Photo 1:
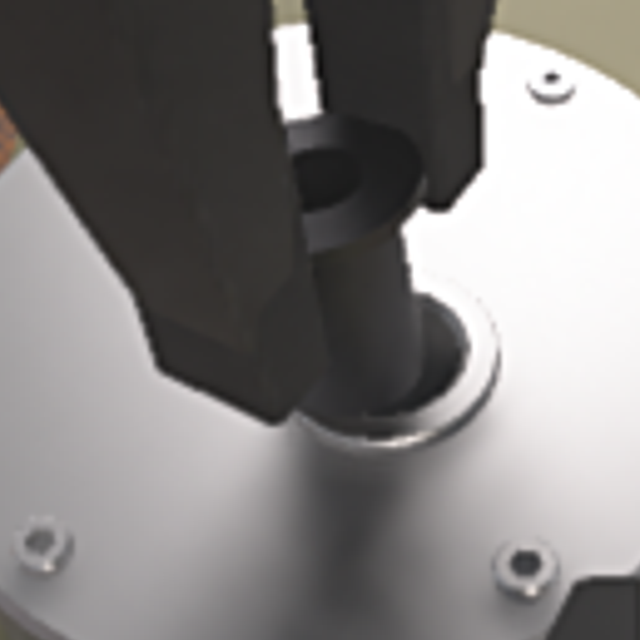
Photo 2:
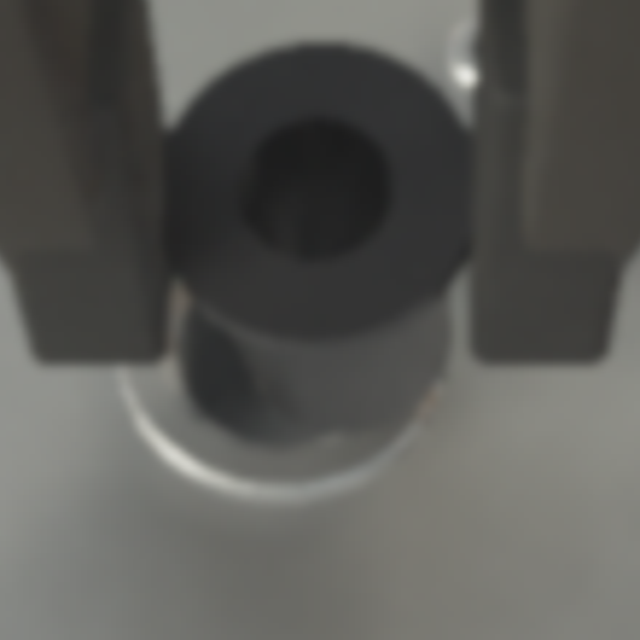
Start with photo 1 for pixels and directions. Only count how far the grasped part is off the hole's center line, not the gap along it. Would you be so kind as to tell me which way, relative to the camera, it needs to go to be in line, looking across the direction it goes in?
Away from the camera
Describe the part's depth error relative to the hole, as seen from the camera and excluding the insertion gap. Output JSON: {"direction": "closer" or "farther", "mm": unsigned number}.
{"direction": "closer", "mm": 3.3}
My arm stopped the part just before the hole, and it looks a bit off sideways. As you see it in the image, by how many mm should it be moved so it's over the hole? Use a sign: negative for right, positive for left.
-3.8 mm
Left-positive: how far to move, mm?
-3.8 mm
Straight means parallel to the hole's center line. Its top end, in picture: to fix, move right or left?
right
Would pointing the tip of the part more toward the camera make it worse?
Yes
